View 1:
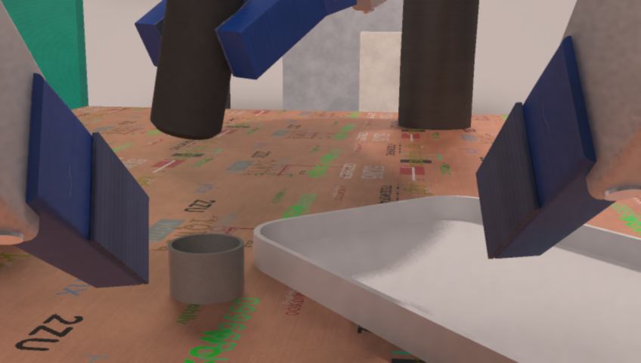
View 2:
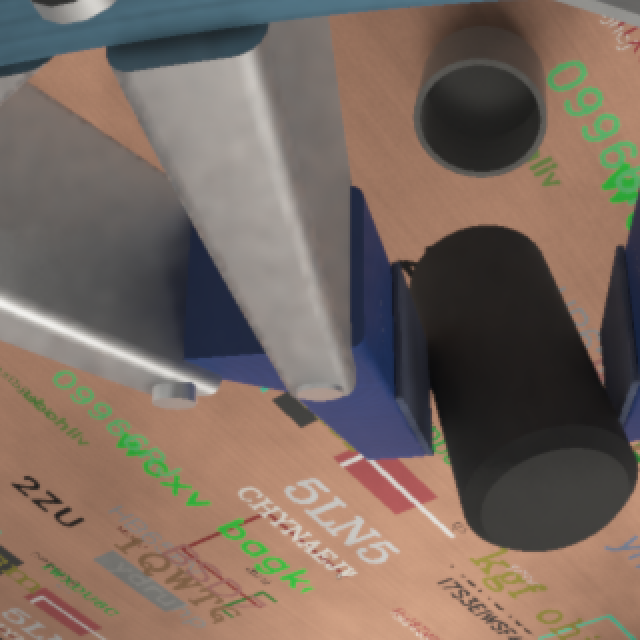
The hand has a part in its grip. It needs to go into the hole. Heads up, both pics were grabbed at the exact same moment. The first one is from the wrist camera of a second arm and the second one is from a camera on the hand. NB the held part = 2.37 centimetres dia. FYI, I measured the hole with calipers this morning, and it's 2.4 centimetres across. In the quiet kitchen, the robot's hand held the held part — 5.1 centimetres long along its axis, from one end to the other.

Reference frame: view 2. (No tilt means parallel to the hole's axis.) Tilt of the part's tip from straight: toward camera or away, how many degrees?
Away, 3°

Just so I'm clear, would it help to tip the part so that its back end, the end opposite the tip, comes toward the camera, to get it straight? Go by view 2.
No

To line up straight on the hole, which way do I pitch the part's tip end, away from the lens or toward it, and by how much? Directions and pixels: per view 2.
Toward the lens, 3°

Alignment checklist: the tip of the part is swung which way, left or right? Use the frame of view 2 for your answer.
left

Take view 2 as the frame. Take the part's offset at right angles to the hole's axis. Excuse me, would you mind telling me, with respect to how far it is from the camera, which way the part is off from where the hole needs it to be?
Too far from the camera

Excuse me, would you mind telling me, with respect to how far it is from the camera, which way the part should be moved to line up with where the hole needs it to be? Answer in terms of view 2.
Nearer the camera

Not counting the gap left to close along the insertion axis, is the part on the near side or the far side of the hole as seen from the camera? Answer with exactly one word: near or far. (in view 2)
far

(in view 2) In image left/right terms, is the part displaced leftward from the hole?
No
